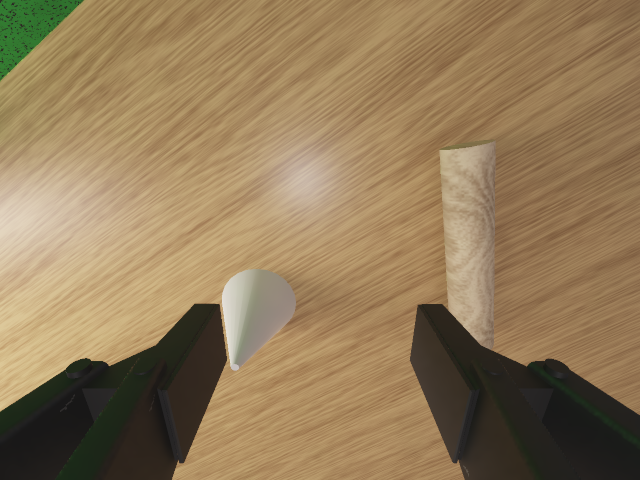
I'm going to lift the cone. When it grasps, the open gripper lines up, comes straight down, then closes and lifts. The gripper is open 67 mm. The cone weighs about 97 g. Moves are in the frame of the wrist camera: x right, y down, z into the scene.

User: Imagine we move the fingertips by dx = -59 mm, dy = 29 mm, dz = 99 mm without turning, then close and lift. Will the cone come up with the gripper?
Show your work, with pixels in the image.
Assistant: Open fingertips: (189, 326) and (283, 326)
Their height above the table: 60 mm
Way in: clear.
The fingers overlap it by 11 mm from their tips.
They meet a corner or a slope.
That's too steep for friction to hold.
Answer: No.
